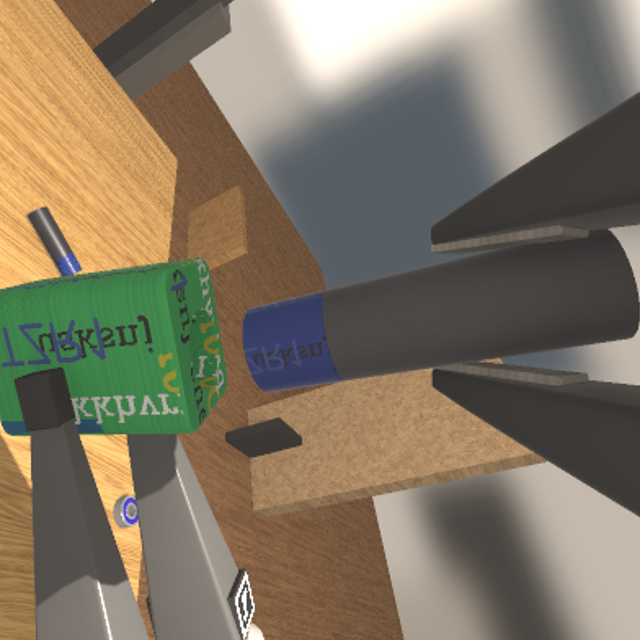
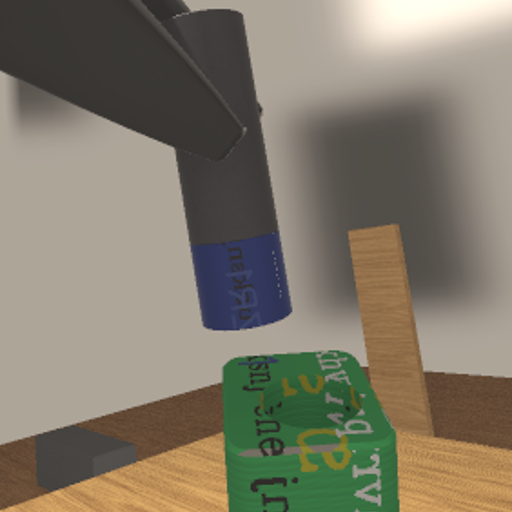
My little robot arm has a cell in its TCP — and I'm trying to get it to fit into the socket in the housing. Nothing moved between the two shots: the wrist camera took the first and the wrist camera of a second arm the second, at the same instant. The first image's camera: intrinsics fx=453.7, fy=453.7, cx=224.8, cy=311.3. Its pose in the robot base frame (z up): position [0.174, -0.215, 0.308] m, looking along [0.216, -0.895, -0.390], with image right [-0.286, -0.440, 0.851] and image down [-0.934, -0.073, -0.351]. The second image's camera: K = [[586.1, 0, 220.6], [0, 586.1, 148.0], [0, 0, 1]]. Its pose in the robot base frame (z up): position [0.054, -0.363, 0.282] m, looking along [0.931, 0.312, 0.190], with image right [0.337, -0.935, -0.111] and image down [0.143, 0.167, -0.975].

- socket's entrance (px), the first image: (205, 348)
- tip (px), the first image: (259, 349)
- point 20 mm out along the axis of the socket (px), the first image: (273, 343)
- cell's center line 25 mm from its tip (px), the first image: (362, 329)
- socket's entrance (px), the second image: (309, 399)
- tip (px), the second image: (247, 318)
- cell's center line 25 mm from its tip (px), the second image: (230, 210)
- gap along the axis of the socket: 19.2 mm
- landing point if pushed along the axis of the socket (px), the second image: (252, 397)
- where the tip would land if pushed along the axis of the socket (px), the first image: (187, 354)

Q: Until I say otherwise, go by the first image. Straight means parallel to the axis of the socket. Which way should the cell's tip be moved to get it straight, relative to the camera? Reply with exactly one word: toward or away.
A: toward

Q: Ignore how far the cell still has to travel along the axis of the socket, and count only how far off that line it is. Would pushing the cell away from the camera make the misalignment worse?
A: No

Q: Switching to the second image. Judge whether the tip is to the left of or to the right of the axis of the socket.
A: left

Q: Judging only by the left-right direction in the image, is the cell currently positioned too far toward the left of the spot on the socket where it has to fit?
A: Yes
